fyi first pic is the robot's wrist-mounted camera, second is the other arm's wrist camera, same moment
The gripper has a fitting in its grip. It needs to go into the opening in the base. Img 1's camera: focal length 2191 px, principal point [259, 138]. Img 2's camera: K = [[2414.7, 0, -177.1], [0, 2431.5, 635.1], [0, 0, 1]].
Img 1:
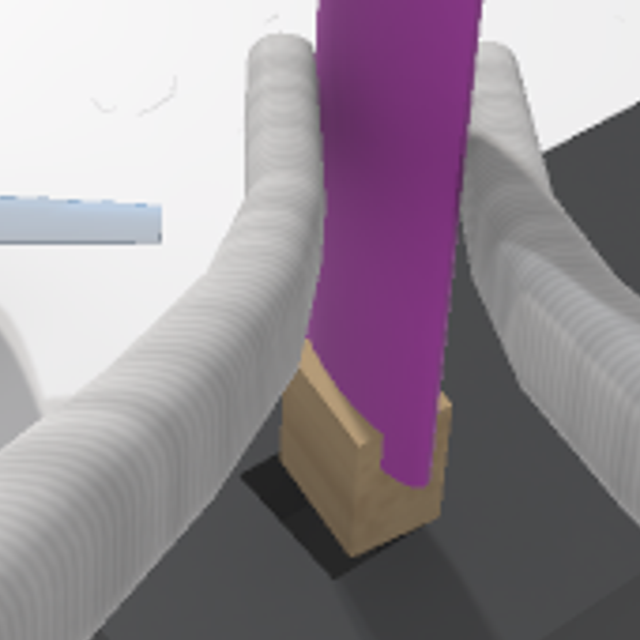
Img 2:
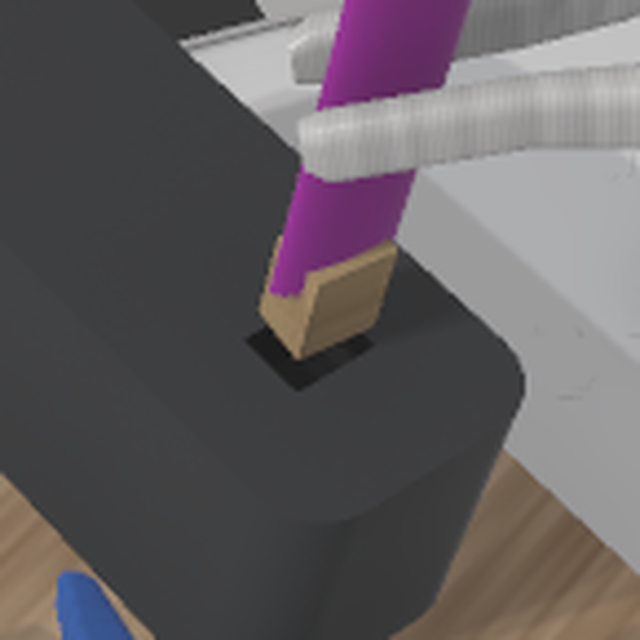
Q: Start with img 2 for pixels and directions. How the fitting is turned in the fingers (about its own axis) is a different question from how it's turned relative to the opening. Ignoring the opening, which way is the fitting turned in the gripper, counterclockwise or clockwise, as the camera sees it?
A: It's turned counterclockwise in the gripper.
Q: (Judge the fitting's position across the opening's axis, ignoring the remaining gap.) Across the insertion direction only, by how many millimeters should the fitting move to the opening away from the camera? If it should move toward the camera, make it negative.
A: -2 mm
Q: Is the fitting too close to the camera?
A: No.
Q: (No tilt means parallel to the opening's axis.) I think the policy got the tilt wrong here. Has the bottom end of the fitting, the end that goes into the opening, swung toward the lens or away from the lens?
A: away
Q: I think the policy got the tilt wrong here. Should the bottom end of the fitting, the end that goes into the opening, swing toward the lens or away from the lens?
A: toward
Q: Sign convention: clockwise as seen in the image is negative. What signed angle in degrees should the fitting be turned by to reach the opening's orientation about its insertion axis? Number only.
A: 7.6
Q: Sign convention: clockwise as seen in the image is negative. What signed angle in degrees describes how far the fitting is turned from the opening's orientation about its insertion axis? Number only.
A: -7.6
